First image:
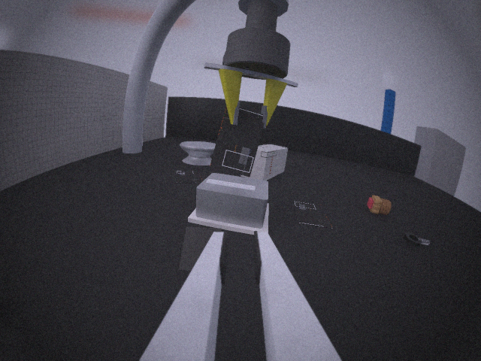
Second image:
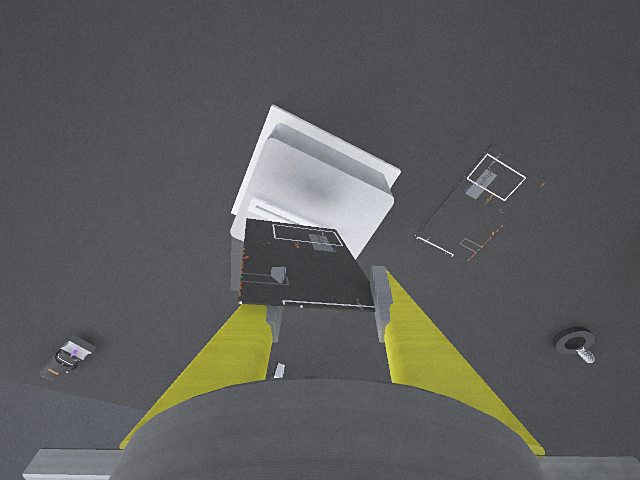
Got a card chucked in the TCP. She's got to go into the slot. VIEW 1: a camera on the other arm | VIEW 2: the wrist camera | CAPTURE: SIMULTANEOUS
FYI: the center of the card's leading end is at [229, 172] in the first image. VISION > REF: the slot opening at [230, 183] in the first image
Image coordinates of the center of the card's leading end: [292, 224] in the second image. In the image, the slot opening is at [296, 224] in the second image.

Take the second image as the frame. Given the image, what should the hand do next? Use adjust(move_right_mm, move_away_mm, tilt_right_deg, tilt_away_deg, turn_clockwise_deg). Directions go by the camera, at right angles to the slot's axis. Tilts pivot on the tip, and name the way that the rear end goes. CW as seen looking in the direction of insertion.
adjust(2.3, 6.8, -10, 12, 14)
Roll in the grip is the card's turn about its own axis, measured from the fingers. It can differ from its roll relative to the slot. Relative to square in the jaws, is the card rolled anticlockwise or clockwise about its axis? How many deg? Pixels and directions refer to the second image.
13.0° clockwise
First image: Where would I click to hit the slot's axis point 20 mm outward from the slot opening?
[232, 168]
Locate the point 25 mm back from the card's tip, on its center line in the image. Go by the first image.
[235, 153]
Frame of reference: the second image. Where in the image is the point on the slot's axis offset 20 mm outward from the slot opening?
[293, 240]
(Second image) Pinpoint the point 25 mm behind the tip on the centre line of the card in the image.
[297, 240]
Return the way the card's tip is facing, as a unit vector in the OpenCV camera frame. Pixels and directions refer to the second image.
[-0.18, -0.38, 0.91]
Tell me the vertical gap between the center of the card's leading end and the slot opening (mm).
13.0
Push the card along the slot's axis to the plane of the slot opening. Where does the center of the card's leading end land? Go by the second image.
[294, 214]
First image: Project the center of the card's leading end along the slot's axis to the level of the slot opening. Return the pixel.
[228, 181]
